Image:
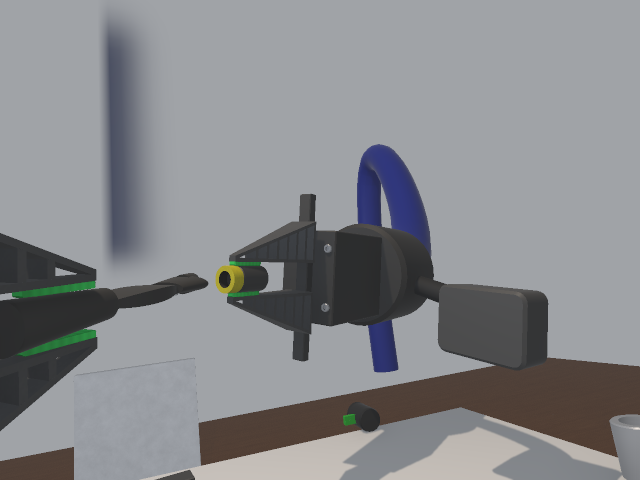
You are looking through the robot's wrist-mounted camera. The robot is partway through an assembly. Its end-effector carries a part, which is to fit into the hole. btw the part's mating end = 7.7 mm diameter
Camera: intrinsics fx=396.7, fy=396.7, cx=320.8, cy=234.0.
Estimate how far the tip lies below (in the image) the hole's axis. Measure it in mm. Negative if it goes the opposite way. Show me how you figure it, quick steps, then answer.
Tip at [191, 282], hole at [224, 279]
Gap along the axis ≈ 22.0 mm
Pushed straight in, it lands at [231, 280]
Its miss has a component of 1.1 px down in the image
Scale that way ≈ 2.19 px/mm
Offset = 1.1 / 2.19 = 0.5 mm
=> 0.5
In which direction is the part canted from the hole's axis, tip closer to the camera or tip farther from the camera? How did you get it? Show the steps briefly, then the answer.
If it were straight, the part would be seen about 52° from end-on
It's seen about 27° from end-on
Its rear end leans 52 - 27 = 25° closer to the camera, so its tip points farther from the camera
=> Farther
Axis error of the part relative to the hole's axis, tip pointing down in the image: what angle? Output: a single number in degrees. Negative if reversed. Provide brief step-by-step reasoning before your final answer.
Tip at [191, 282]
50 mm back along its center line: [110, 302]
If it were straight, that would be at [56, 287]
The difference has a component of 16.1 px down in the image
At about 3.42 px/mm, that's 16.1 / 3.42 = 4.7 mm
Its rear end leans asin(4.7 / 50) = 5° that way, so its tip points up in the image
=> -5
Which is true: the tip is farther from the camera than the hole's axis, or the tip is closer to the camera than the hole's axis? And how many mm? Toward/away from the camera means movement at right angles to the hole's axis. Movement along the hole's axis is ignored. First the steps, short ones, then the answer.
Tip at [191, 282], hole at [224, 279]
Gap along the axis ≈ 22.0 mm
Pushed straight in, it lands at [231, 280]
Its miss has a component of 7.1 px closer to the camera
Scale that way ≈ 1.52 px/mm
Offset = 7.1 / 1.52 = 4.7 mm
=> Closer, 4.7 mm
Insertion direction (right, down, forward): [0.56, 0.06, 0.83]
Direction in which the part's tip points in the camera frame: [0.14, 0.00, 0.99]
